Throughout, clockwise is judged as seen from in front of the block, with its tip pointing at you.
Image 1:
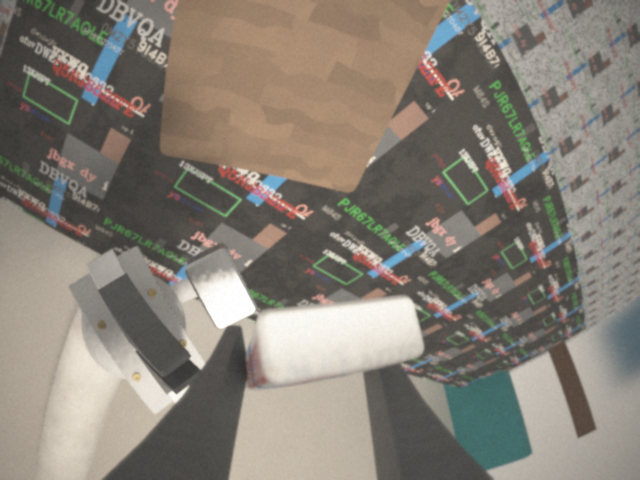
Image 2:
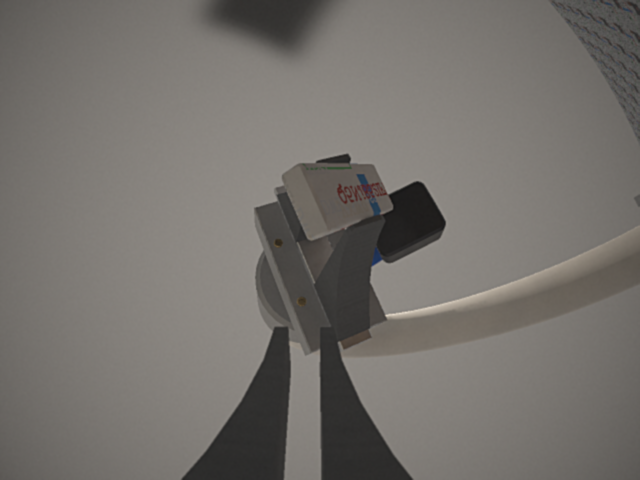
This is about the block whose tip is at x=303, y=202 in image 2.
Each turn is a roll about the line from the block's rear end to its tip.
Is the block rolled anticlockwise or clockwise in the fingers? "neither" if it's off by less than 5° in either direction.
Clockwise

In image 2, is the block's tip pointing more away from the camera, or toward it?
Toward
